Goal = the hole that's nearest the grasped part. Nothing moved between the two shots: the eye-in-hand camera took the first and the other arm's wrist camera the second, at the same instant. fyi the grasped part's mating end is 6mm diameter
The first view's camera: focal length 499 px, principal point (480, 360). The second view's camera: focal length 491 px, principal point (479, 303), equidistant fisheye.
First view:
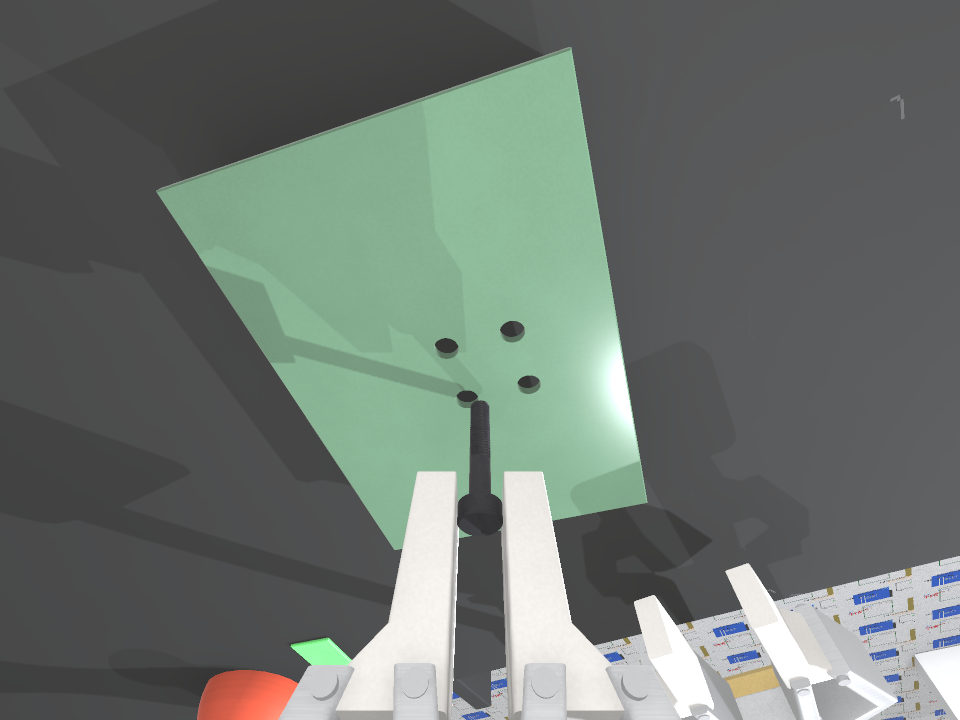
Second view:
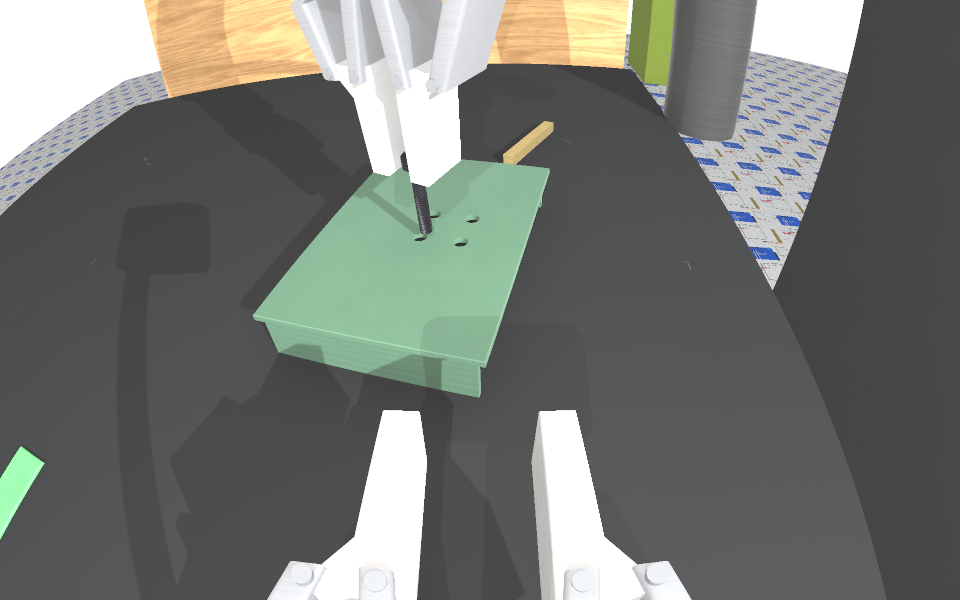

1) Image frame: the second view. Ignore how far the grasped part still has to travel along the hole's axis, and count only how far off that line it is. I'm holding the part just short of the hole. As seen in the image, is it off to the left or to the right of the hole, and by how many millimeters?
To the right, 3.5 mm

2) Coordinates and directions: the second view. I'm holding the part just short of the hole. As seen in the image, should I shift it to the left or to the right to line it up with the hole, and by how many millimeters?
To the left, 3.5 mm

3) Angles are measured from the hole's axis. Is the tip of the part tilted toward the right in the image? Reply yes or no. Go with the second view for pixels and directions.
yes

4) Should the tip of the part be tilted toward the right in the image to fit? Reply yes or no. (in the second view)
no

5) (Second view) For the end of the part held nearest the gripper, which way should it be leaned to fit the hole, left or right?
right

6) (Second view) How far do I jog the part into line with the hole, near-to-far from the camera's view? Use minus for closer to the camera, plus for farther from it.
+2.2 mm

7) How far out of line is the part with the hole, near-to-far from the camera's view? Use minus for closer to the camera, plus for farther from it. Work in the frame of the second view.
-2.2 mm

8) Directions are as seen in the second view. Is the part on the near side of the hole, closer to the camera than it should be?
Yes

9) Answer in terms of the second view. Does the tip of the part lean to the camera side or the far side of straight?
It leans to the far side, by 3°.

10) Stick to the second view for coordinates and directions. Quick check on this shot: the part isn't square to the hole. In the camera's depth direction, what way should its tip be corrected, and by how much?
Toward the camera, 3°
